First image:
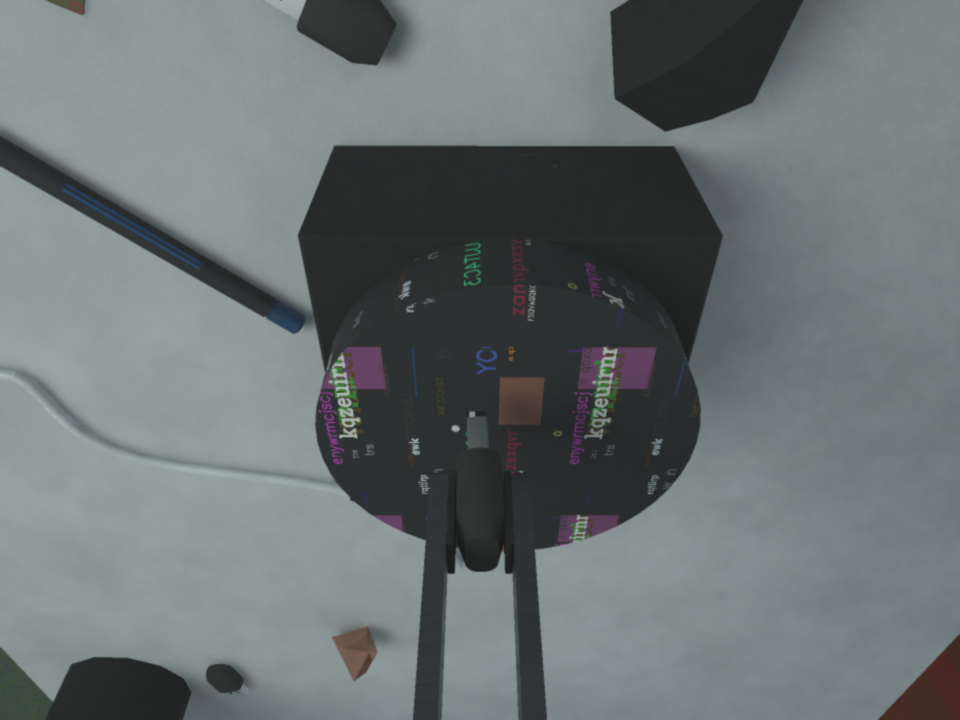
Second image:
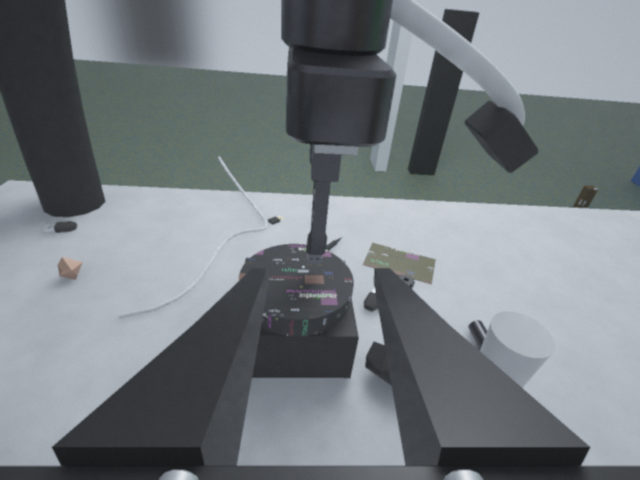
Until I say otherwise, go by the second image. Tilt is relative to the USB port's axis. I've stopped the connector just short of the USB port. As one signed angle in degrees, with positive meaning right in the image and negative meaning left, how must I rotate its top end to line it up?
-3°

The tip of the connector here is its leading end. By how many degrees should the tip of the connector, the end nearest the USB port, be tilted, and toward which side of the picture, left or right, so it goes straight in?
3° to the right

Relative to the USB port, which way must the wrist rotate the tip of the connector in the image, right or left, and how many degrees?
Right, 3 degrees

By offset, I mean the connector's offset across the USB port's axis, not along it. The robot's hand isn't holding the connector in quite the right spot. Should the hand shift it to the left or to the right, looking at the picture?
It should shift it to the left.

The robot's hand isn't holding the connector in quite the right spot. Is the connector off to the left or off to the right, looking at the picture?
It's off to the right.
